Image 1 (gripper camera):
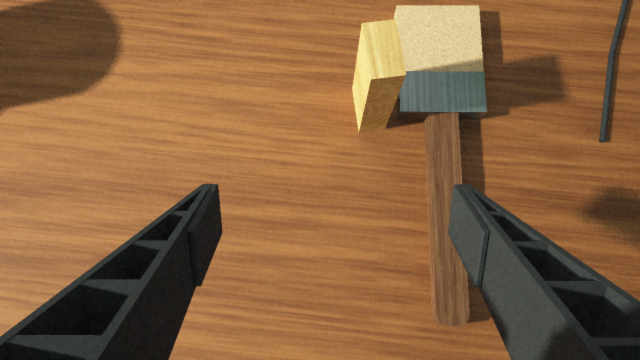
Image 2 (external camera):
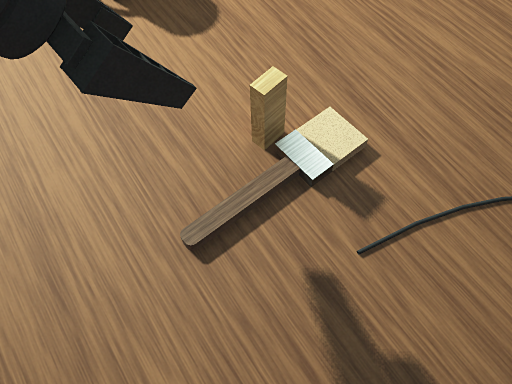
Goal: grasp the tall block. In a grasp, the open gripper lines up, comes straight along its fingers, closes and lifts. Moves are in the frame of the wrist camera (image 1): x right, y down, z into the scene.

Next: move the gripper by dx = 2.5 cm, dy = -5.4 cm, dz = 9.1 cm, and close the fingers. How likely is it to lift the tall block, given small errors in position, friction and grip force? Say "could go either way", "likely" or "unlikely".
likely

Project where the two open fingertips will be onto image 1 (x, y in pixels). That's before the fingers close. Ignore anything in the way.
(306, 91) and (449, 91)

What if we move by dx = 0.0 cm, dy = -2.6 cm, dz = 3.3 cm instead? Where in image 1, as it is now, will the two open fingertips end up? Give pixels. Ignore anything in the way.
(238, 135) and (427, 135)

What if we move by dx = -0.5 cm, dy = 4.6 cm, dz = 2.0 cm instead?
(217, 334) and (420, 335)

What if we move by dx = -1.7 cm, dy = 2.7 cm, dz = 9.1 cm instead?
(224, 251) and (367, 251)
